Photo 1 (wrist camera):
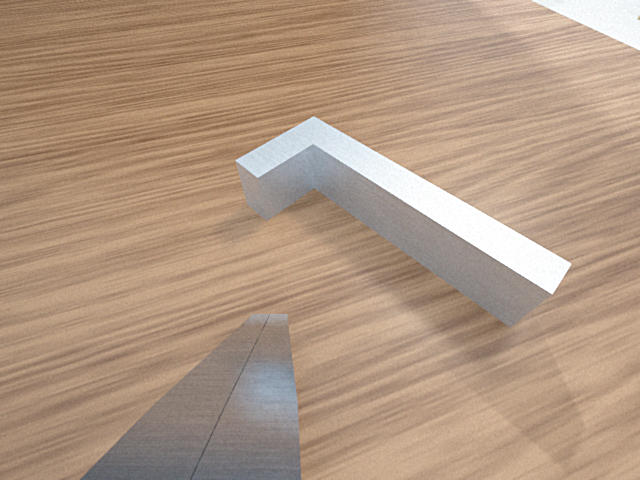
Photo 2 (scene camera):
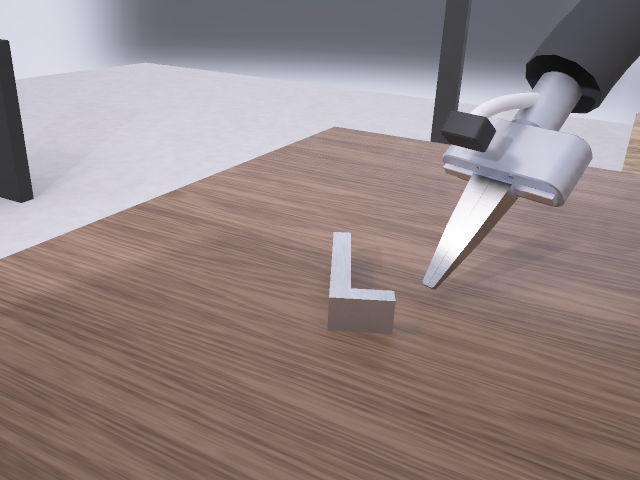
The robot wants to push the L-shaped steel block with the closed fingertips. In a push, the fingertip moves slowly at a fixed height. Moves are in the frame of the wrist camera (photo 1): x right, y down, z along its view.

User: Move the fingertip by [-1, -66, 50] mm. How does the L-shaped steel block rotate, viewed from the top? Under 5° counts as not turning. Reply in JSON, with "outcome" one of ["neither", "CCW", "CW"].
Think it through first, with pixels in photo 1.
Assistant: The push goes from [271, 318] to [284, 173].
In photo 1, it goes mostly up.
The center of mass is at [372, 200]. Projected to the push's height, it's at [371, 206].
The push's line passes left of the center of mass.
Pushing up, left of the center of mass, turns it clockwise.
Answer: {"outcome": "CW"}
